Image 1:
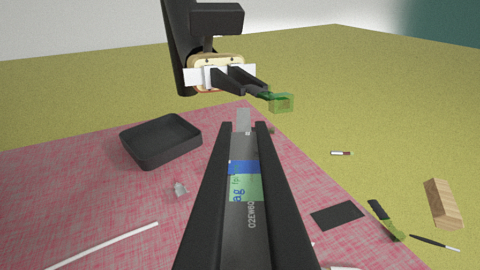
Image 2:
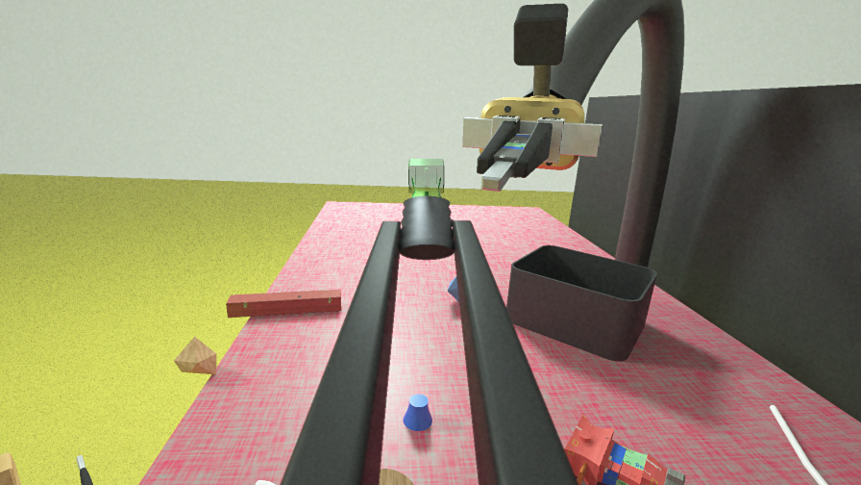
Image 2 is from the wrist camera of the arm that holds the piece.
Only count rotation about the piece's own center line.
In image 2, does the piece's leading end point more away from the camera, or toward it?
Away
